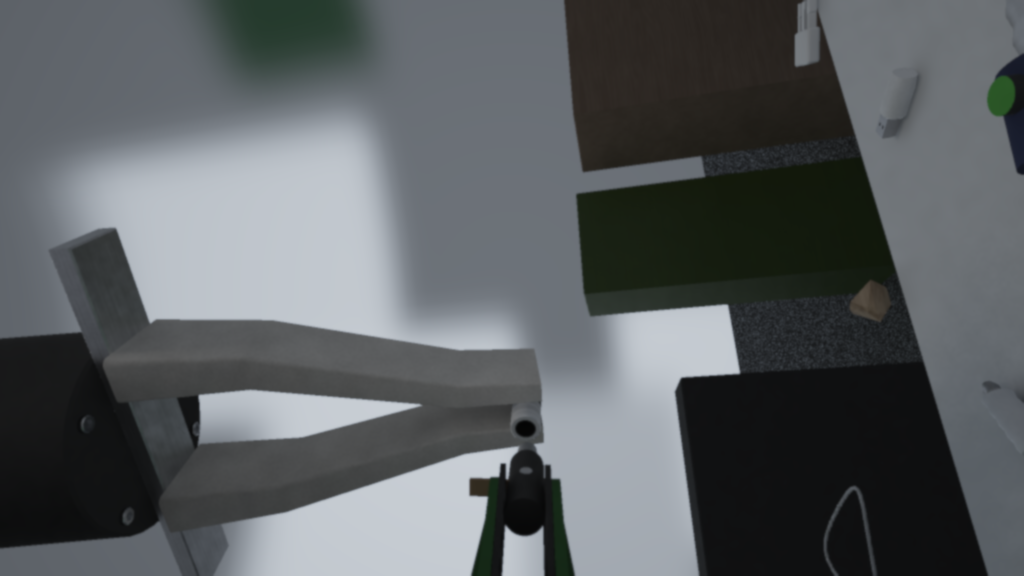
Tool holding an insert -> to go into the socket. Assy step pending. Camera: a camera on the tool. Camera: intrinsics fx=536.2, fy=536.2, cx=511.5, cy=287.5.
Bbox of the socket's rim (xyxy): [515, 419, 536, 437]
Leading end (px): (527, 450)

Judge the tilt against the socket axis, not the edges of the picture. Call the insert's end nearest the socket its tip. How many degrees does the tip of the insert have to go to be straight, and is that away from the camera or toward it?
14.3°, toward the camera

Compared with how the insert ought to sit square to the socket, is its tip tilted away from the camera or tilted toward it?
Away from the camera

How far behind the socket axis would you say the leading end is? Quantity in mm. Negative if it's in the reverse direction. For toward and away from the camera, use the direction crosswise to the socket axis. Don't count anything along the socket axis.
1
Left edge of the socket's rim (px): (514, 428)
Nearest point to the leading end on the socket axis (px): (524, 447)
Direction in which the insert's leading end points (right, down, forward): [0.05, -0.14, 0.99]
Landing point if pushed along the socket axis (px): (528, 431)
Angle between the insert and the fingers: 14.4°
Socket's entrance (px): (525, 428)
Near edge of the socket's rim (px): (526, 419)
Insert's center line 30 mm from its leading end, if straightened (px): (523, 533)

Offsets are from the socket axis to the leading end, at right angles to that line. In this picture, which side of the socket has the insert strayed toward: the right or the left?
It has strayed toward the right.
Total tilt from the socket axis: 14.3°
